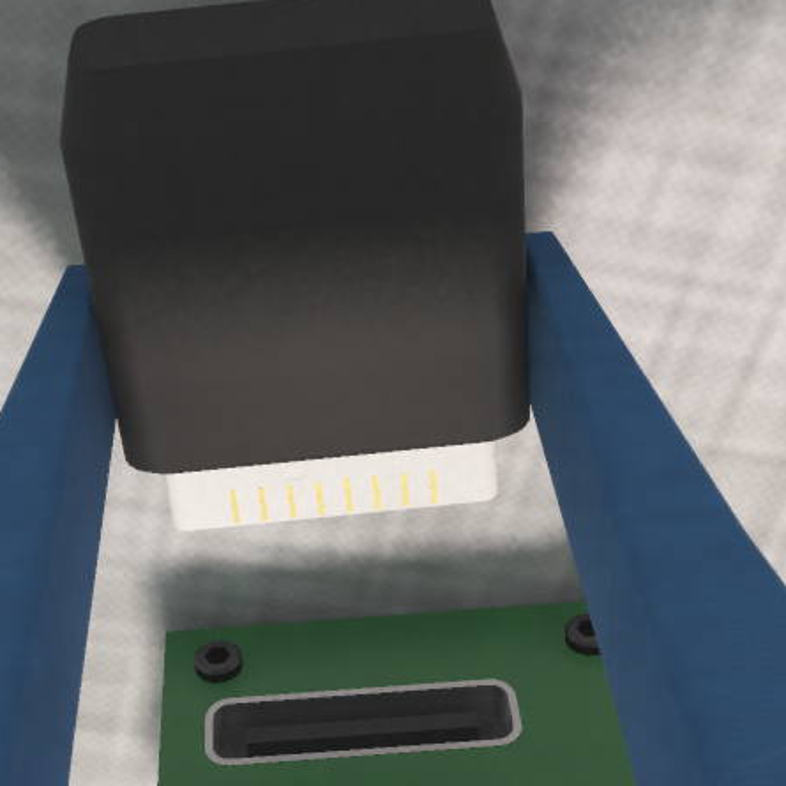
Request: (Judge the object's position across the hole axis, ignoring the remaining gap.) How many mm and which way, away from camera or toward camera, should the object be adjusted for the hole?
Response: 1 mm toward the camera.

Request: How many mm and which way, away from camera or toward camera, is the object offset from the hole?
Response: 1 mm away from the camera.

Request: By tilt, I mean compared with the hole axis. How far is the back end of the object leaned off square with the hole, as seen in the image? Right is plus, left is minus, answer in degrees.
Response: -2°

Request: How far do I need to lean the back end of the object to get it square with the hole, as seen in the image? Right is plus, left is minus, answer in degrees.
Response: 2°

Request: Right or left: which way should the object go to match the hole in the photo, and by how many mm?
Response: Right, 1 mm

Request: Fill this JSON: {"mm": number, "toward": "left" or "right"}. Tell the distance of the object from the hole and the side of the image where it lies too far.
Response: {"mm": 1, "toward": "left"}

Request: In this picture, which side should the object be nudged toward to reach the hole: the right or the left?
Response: It should be nudged toward the right.
